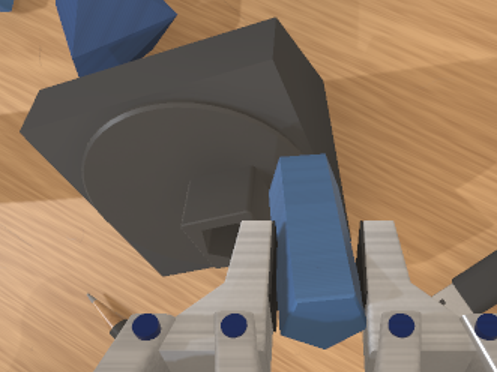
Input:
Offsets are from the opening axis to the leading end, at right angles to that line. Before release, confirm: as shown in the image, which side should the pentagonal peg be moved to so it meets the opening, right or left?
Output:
Left
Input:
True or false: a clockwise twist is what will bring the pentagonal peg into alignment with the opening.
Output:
False
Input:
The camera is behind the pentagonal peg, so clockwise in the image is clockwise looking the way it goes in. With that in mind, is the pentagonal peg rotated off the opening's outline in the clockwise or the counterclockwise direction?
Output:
It's rotated off in the clockwise direction.
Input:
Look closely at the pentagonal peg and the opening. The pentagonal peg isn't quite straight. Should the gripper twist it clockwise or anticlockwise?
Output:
anticlockwise
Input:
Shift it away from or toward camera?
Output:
Away
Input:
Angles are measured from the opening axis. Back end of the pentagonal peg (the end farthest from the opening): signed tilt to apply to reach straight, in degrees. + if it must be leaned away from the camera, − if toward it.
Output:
9°
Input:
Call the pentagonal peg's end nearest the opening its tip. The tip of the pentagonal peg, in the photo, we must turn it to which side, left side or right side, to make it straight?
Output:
right
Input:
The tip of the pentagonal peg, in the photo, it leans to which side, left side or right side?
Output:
left
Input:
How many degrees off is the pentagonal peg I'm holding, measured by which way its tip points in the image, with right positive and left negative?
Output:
-5°
